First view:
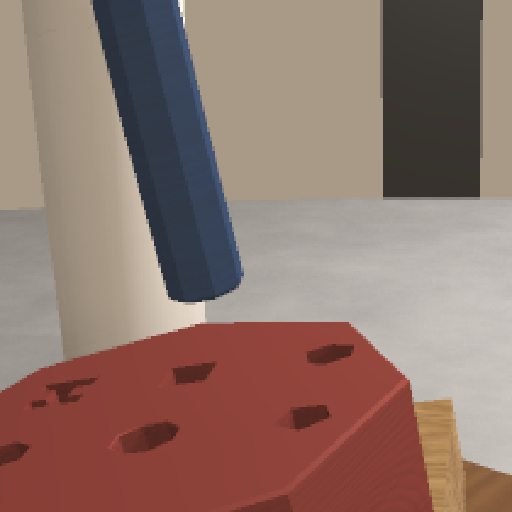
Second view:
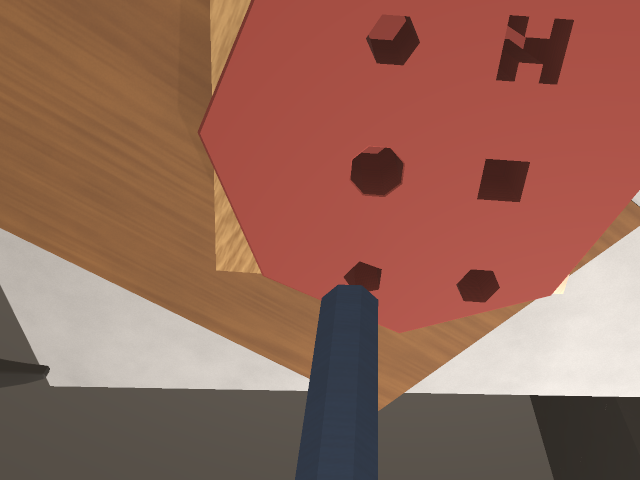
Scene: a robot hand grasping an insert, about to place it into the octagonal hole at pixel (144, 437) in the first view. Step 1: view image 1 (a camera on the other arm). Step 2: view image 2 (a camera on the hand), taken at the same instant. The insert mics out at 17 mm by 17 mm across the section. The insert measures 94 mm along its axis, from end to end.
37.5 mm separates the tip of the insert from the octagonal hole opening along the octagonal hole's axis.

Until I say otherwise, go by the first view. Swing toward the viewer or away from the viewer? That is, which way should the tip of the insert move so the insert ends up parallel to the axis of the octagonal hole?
Toward

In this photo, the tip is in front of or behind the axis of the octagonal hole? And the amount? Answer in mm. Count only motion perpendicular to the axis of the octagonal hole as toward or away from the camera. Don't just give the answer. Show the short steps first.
The first view: tip at (207, 290), octagonal hole at (144, 437)
The second view: tip at (349, 306), octagonal hole at (376, 171)
Let g be the gap along the axis, d the offset away from the first view's camera, and s the offset to the right in the first view
s ≈ 24.3 mm
In the first view it looks 28.2 mm out along the axis: 0.93 g + 0.36 d - 0.02 s = 28.2
In the second view it looks -14.4 mm across the axis (right is positive): 0.99 d + 0.12 s = -14.4
Solving: g = 37.6 mm, d = -17.5 mm
Answer: In front, 17.5 mm

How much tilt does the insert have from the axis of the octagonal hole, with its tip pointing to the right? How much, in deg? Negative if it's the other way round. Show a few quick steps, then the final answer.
Tip at (207, 290)
50 mm back along its center line: (153, 78)
If it were straight, that would be at (157, 76)
The difference has a component of 4.4 px to the left
At about 4.59 px/mm, that's 4.4 / 4.59 = 1.0 mm
Its back end leans asin(1.0 / 50) = 1° that way, so its tip points to the right
Answer: +1

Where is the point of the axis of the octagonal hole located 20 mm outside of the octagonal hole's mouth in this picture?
(123, 365)

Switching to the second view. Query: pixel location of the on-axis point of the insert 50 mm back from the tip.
(340, 433)

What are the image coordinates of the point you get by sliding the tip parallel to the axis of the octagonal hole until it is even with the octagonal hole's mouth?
(347, 245)

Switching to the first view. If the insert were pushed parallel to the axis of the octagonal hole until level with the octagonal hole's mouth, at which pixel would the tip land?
(244, 436)
